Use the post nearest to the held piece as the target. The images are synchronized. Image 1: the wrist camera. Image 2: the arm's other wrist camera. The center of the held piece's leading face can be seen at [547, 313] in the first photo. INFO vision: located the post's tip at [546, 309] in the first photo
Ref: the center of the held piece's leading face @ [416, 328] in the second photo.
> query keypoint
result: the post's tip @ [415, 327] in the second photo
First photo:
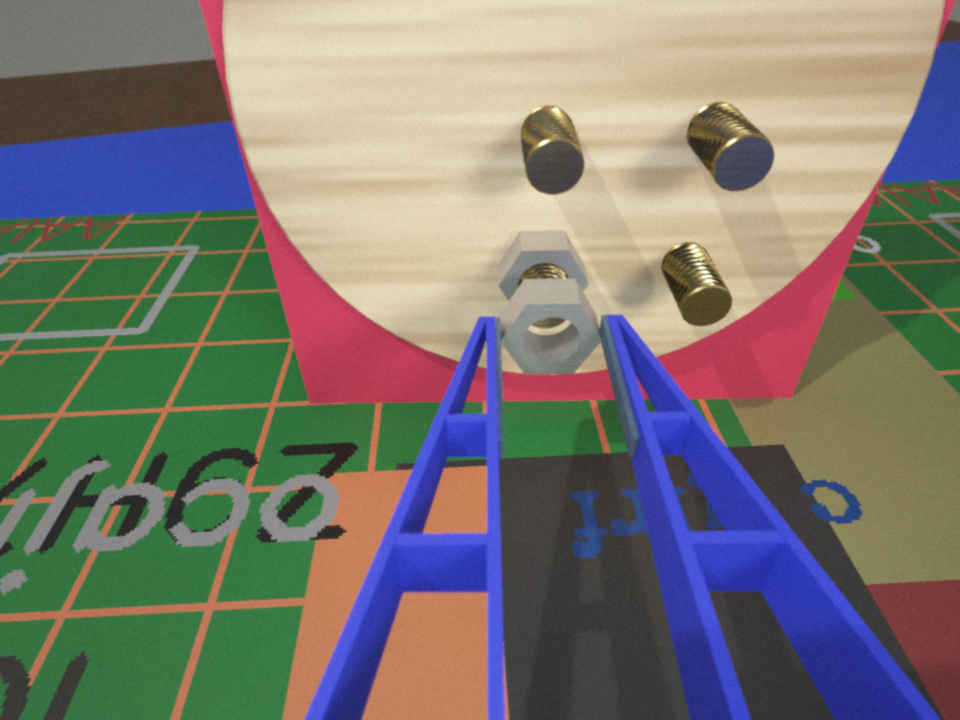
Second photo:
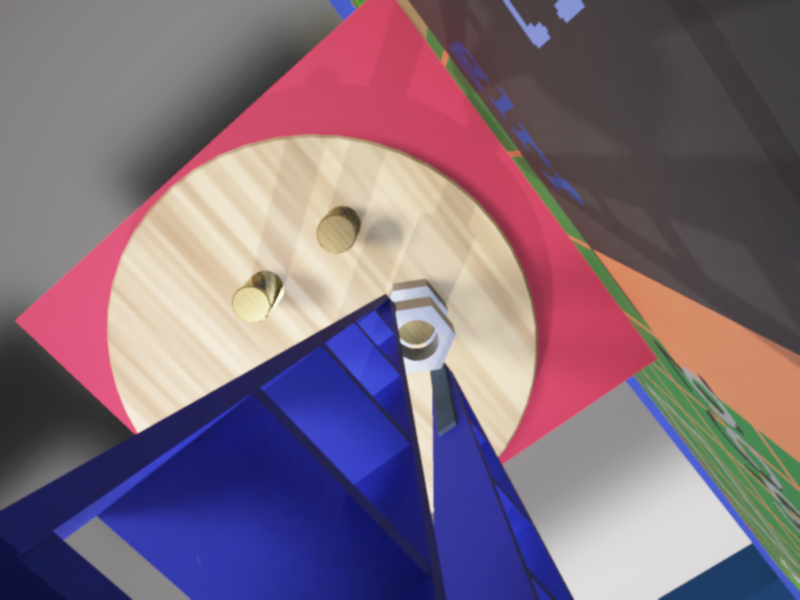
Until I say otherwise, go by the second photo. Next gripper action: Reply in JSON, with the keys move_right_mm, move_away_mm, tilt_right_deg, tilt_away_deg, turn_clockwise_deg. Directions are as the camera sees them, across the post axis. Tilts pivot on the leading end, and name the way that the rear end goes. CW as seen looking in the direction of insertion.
{"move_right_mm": -0.1, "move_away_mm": 0.1, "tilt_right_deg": 0, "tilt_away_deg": 0, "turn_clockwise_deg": 0}
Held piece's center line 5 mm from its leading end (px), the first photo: [549, 329]
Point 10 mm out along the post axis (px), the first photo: [551, 341]
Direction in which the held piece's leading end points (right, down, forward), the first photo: [0.01, -0.63, 0.78]
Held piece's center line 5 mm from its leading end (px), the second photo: [416, 335]
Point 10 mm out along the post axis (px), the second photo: [416, 341]
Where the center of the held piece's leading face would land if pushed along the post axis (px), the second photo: [415, 327]
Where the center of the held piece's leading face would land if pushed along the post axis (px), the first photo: [546, 310]
